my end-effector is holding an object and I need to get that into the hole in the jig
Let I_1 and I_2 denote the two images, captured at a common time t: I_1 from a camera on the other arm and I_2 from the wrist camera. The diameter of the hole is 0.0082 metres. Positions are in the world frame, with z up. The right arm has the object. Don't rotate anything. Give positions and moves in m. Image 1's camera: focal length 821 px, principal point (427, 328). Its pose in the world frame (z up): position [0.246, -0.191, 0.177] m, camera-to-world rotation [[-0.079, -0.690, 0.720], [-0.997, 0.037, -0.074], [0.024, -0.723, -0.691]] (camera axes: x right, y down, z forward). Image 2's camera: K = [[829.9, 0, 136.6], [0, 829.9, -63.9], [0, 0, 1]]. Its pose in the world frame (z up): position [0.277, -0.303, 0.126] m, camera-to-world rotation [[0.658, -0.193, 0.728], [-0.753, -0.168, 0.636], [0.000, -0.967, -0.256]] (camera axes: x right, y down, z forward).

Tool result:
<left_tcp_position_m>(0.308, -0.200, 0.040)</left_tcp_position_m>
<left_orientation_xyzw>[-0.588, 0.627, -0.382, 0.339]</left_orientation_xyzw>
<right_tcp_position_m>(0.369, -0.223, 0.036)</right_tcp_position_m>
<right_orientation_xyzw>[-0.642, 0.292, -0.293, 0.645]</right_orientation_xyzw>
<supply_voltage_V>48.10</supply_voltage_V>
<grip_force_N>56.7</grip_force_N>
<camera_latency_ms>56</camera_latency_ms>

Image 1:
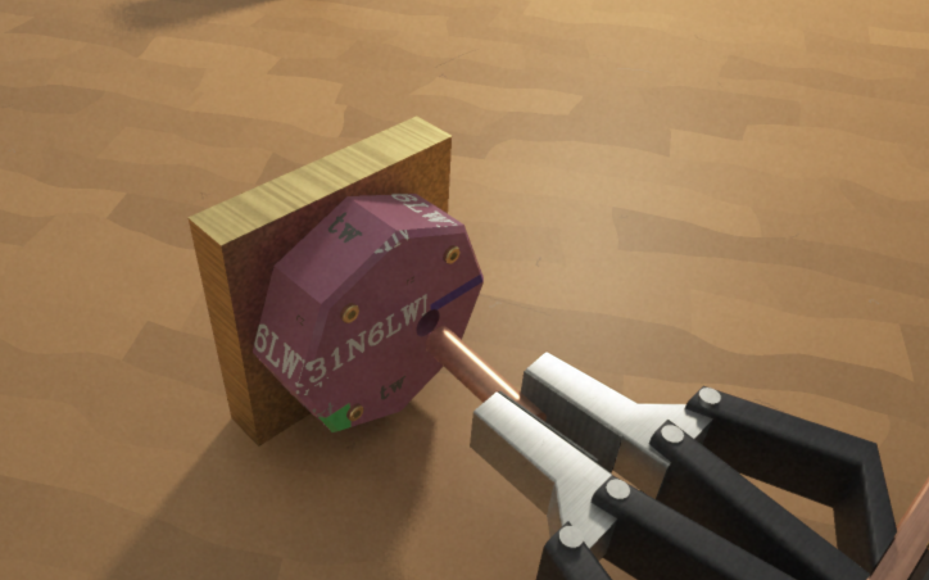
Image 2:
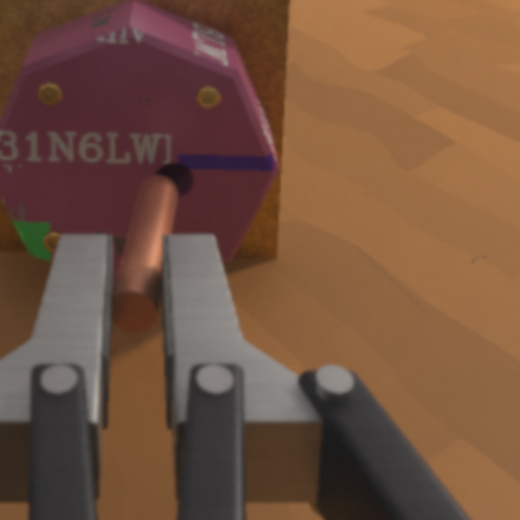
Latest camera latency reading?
56 ms
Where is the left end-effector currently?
(0.308, -0.200, 0.040)
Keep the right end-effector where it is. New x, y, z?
(0.369, -0.223, 0.036)
